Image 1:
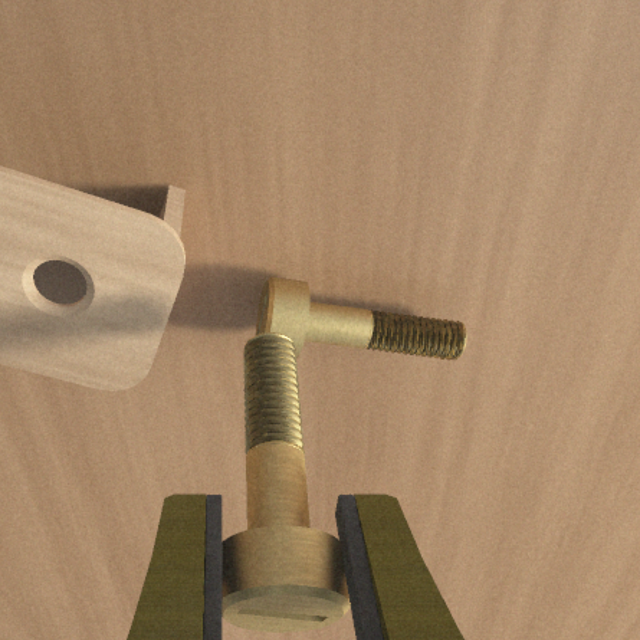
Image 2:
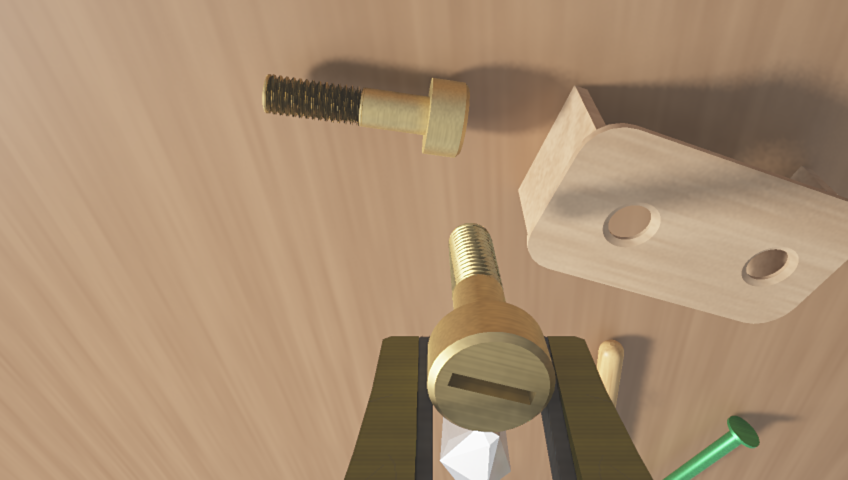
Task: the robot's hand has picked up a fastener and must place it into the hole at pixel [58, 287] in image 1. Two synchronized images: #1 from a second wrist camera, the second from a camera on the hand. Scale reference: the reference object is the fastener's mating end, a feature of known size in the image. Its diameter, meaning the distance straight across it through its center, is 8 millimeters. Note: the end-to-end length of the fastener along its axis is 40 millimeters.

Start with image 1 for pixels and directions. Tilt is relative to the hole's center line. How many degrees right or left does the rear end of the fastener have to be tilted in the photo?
2° left.
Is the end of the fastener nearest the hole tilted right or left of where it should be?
left
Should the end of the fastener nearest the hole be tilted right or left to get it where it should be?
right
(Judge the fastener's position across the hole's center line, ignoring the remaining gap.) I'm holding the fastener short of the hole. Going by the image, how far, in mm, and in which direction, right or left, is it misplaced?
33.5 mm, right
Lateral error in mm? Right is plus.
33.5 mm
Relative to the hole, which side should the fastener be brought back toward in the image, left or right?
Left
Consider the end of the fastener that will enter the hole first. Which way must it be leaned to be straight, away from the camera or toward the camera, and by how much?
Away from the camera, 13°
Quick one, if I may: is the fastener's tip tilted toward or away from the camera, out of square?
Toward
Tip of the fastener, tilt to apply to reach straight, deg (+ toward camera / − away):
-13°
